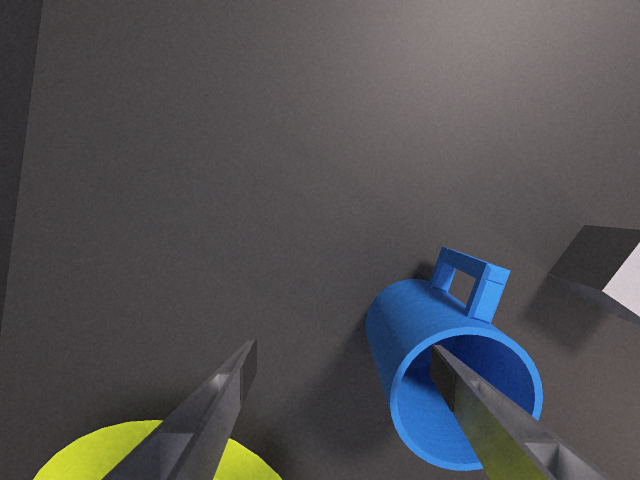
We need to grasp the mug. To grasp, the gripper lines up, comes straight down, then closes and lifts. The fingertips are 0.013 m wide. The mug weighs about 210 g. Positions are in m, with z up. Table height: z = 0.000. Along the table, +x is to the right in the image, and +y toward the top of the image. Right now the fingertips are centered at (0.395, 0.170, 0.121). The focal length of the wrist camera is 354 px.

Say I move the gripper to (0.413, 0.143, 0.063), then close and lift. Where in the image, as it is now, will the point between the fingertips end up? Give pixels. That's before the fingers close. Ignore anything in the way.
(369, 358)

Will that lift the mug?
Yes.

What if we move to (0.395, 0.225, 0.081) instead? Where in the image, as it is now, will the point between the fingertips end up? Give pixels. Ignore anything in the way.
(340, 214)

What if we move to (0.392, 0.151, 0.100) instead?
(334, 378)

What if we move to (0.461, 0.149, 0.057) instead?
(452, 345)

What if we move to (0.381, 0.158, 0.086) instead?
(312, 349)

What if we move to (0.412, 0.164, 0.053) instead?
(366, 316)

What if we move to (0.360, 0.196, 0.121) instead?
(255, 292)

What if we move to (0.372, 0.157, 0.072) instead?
(296, 340)

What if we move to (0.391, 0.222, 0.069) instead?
(331, 218)
